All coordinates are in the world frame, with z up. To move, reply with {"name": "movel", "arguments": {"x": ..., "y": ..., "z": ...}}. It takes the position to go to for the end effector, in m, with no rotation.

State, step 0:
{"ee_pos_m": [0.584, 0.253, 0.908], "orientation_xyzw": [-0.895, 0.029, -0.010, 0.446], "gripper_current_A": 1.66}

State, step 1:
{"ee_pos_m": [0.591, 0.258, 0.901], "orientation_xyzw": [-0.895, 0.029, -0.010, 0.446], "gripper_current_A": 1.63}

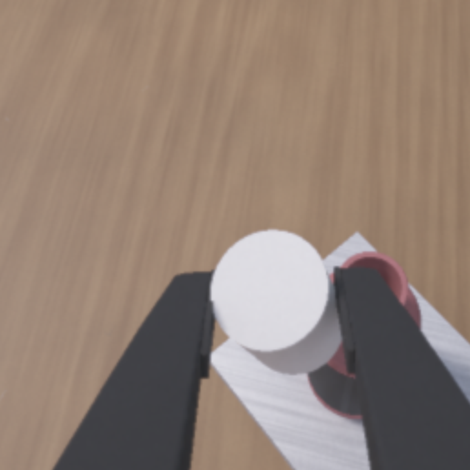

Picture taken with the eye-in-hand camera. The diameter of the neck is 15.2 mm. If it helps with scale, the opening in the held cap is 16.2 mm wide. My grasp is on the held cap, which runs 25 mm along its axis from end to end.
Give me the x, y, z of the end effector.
[0.591, 0.258, 0.901]
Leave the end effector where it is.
{"name": "movel", "arguments": {"x": 0.591, "y": 0.258, "z": 0.901}}
